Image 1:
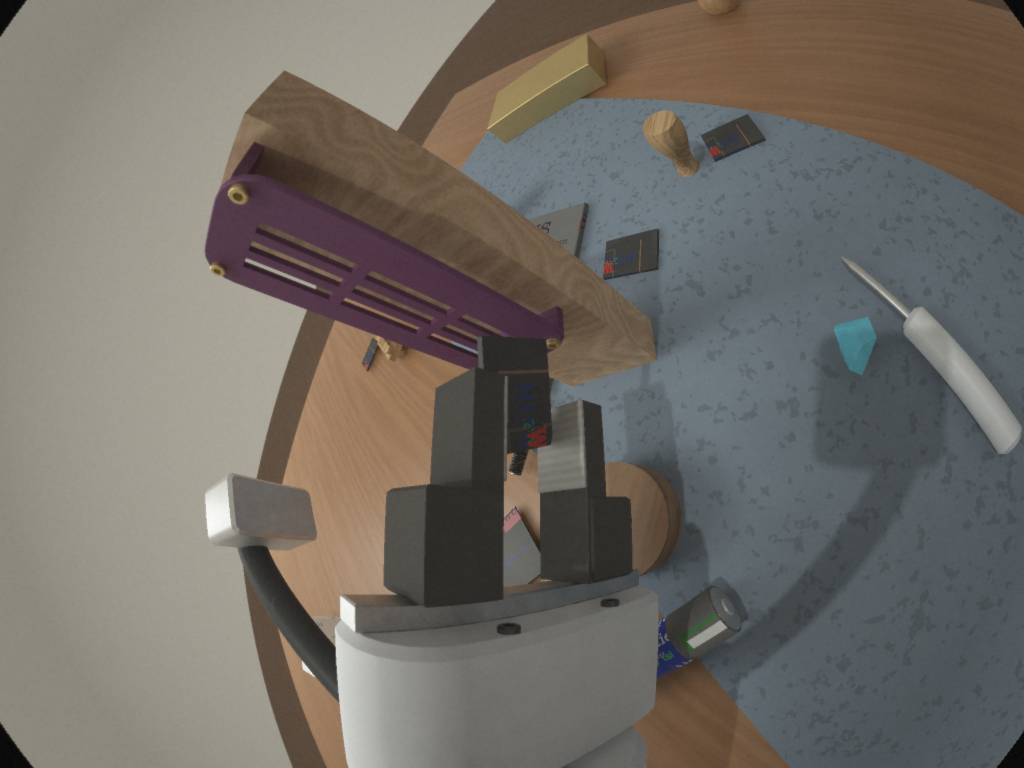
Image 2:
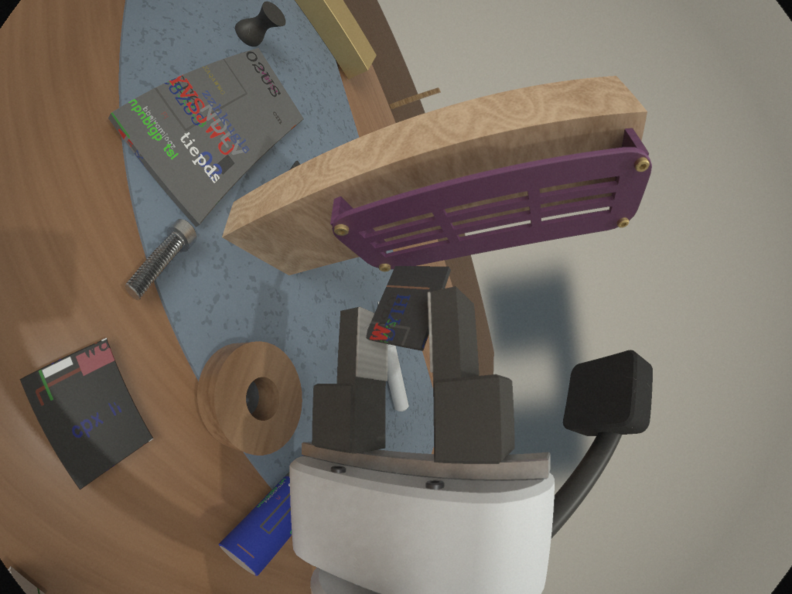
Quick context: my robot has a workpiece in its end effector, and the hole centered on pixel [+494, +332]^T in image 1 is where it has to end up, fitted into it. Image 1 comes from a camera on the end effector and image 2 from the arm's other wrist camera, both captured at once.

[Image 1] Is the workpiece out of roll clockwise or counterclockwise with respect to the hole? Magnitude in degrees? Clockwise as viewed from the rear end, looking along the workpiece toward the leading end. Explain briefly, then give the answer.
Across its leading end, its midline runs from (479, 336) to (544, 339)
Matched to the hole, that would run from (482, 335) to (540, 339)
So it's rolled about 6° counterclockwise
So: 6° counterclockwise

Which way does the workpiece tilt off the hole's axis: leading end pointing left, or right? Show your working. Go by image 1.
Leading end at (513, 337)
30 mm back along its center line: (520, 443)
If it were straight, that would be at (513, 442)
The difference has a component of 8.3 px right
At about 3.72 px/mm, that's 8.3 / 3.72 = 2.2 mm
Its rear end leans asin(2.2 / 30) = 4° that way, so its leading end points left
So: left

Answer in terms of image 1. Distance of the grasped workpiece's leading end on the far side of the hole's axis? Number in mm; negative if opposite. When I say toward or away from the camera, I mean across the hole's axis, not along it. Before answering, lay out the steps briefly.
Image 1: leading end at (513, 337), hole at (494, 332)
Image 2: leading end at (421, 267), hole at (414, 247)
Let g be the gap along the axis, d the offset away from image 1's camera, and s the offset to the right in image 1
s ≈ 5.6 mm
In image 1 it looks 1.3 mm out along the axis: 0.88 g + 0.48 d - 0.01 s = 1.3
In image 2 it looks 2.7 mm across the axis (right is positive): -0.91 d - 0.41 s = 2.7
Solving: g = 4.5 mm, d = -5.5 mm
So: -5.5

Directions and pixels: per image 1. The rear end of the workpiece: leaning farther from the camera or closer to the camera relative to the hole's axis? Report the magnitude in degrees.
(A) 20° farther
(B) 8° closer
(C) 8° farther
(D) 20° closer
A
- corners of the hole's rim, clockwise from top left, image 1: (456, 319), (465, 314), (529, 344), (519, 348)
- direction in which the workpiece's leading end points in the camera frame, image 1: [-0.06, -1.00, 0.02]
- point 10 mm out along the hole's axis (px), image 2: (415, 272)
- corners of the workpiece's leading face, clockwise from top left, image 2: (395, 265), (449, 266), (451, 269), (397, 268)
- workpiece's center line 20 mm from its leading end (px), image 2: (403, 313)
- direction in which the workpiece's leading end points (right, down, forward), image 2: [0.35, -0.85, 0.39]
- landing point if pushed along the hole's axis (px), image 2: (421, 257)
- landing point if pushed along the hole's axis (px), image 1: (513, 324)
